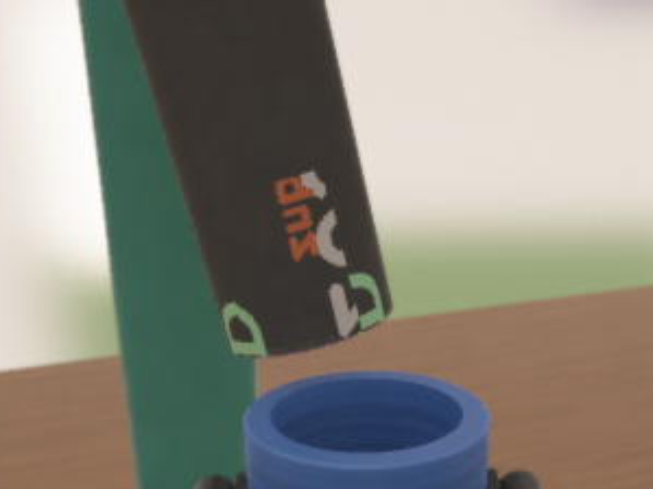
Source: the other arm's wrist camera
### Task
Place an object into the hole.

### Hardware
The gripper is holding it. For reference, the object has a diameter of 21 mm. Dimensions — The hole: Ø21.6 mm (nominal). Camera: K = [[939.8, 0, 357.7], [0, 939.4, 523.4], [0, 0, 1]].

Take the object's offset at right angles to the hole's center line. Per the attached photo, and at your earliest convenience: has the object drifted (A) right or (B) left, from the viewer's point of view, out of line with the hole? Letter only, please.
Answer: B
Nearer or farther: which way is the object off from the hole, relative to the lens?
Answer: Farther
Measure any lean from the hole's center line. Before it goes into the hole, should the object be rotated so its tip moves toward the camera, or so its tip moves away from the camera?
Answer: It should be rotated so its tip moves away from the camera.
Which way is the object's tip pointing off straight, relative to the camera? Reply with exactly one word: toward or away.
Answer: toward
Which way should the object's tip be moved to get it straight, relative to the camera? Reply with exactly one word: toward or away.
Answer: away
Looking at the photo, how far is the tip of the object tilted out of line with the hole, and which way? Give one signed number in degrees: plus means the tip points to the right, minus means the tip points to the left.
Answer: 12.4°
